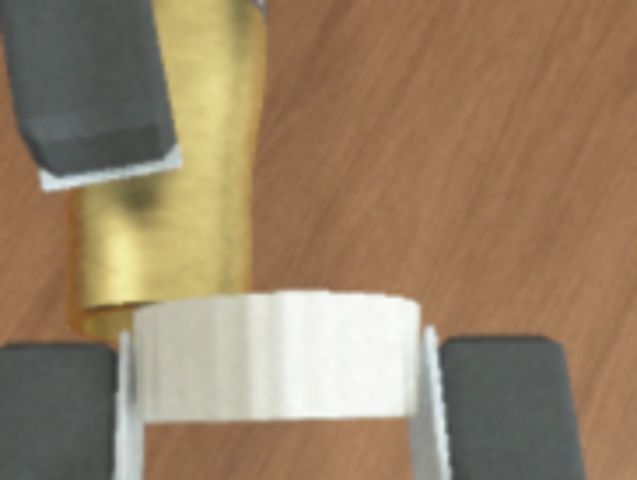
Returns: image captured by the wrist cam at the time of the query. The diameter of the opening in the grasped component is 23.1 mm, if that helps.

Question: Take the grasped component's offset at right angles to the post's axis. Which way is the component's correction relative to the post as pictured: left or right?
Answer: Left

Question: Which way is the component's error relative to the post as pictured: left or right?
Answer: Right

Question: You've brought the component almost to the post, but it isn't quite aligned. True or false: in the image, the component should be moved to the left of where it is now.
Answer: True

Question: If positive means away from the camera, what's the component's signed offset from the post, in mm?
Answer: -18 mm

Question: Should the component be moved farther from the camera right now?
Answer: Yes

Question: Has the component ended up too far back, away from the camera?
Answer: No

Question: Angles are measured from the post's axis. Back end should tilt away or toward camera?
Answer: toward

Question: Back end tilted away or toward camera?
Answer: away
